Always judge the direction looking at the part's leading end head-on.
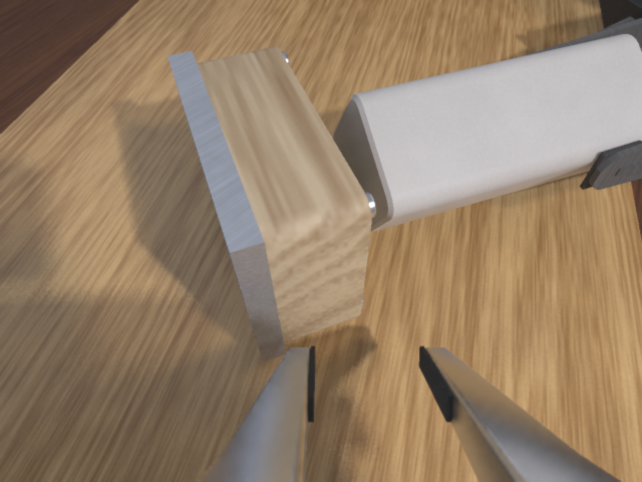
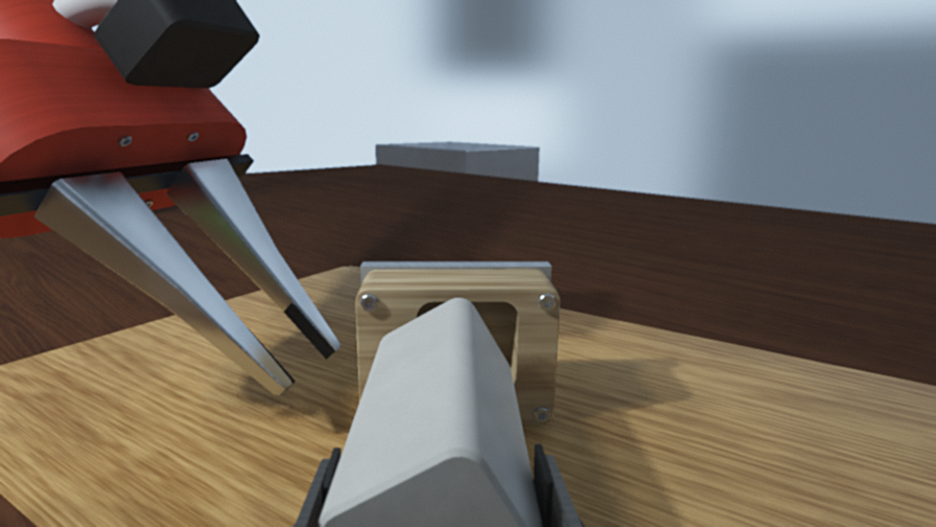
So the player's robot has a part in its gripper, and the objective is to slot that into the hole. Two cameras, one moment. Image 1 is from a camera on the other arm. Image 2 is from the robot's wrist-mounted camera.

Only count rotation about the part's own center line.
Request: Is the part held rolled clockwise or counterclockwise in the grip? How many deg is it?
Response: clockwise, 30°
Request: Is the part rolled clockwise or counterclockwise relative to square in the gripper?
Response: clockwise
